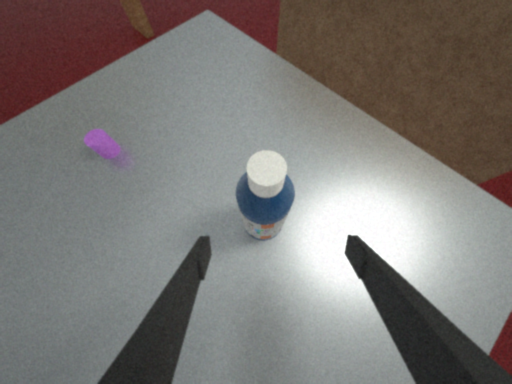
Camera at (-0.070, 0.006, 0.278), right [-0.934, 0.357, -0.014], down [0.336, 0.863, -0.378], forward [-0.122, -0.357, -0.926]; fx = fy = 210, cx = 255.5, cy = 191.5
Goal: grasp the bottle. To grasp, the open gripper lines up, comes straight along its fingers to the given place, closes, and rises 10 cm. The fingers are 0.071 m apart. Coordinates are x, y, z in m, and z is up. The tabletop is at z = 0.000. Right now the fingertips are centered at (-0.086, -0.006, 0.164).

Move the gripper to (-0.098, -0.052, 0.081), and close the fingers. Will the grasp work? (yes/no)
yes

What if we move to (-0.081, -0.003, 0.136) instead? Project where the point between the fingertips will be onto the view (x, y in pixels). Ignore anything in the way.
(269, 257)

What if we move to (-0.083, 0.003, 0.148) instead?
(277, 265)

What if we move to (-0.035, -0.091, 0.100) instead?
(185, 187)

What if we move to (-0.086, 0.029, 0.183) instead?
(317, 324)
